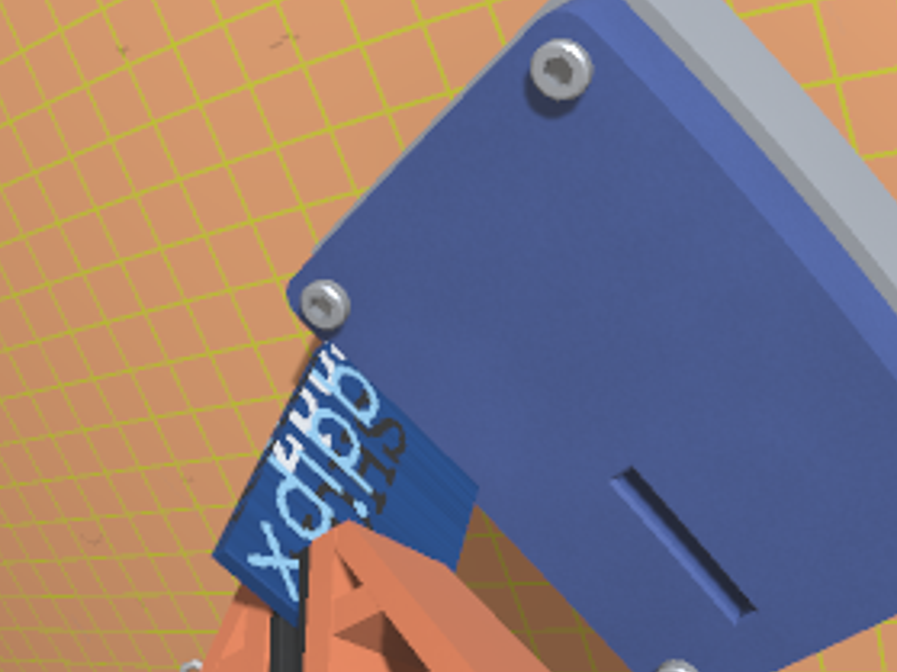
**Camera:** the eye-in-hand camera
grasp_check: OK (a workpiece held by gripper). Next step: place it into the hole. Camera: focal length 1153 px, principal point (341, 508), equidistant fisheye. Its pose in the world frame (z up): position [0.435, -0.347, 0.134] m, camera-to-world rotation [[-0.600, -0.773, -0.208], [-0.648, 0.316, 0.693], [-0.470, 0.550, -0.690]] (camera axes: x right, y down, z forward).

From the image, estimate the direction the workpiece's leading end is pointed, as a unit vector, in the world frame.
[0.21, 0.10, -0.97]
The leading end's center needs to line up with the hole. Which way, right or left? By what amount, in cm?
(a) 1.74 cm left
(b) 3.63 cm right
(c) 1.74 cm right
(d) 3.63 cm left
b
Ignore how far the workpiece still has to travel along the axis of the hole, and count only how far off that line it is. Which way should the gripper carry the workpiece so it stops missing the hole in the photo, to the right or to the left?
It should carry it to the right.
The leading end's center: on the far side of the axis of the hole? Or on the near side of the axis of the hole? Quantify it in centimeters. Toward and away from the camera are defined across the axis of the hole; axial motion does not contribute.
Near side, 0.99 cm
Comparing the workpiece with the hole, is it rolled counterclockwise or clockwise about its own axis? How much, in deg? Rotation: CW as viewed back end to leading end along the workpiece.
Clockwise, 7°
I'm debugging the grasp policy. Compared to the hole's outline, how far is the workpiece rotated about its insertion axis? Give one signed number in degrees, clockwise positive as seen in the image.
7°
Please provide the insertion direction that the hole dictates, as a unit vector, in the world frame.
[0.00, 0.00, -1.00]
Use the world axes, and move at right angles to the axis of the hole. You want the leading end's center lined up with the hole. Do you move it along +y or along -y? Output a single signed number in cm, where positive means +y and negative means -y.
-0.85
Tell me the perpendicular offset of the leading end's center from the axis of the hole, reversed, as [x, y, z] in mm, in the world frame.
[-36.7, -8.5, 0.0]
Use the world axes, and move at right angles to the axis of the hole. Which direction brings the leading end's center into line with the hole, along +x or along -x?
-x
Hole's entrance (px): (686, 548)
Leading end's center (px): (399, 418)
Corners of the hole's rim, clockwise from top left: (613, 482), (631, 470), (755, 612), (736, 622)
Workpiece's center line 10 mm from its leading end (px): (377, 477)
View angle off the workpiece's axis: 40°
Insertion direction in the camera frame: [0.47, -0.55, 0.69]
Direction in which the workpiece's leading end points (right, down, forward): [0.27, -0.66, 0.70]
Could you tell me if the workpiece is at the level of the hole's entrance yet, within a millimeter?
No
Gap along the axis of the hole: 1.98 cm
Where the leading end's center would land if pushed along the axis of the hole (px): (470, 338)
